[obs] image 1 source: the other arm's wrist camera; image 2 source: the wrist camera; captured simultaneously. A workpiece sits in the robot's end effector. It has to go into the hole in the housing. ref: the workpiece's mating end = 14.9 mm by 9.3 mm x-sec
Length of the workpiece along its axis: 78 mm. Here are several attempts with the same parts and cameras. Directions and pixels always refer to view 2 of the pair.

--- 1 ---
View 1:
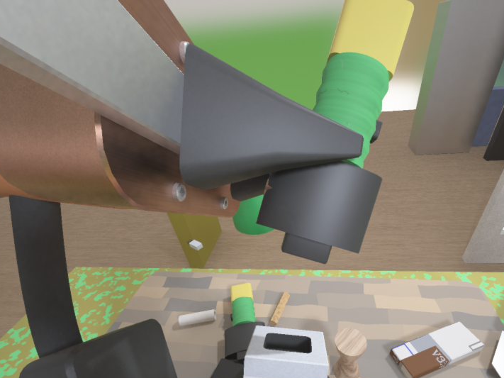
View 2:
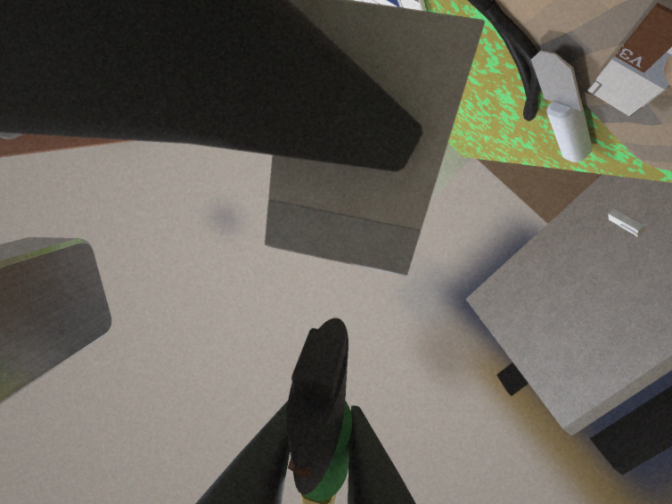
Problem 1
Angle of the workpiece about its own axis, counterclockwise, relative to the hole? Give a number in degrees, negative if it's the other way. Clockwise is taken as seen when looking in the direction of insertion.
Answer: 4.9
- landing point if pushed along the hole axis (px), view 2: [345, 227]
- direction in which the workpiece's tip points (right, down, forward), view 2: [-0.01, -0.81, -0.58]
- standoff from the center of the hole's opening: 31 mm

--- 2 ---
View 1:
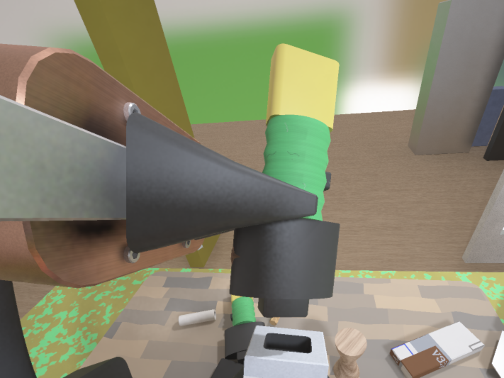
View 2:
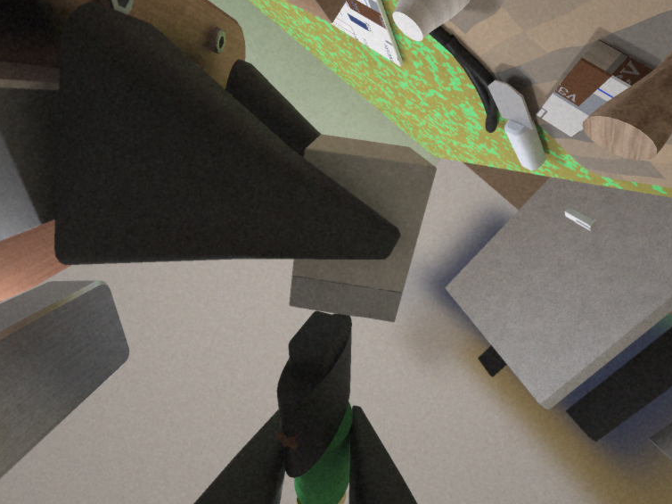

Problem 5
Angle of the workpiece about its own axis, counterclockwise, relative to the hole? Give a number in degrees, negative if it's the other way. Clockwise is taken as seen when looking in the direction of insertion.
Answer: 20.1
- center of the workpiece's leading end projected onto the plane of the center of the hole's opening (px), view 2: [325, 285]
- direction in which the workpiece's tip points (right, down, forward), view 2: [-0.02, -0.91, -0.42]
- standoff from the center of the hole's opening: 13 mm
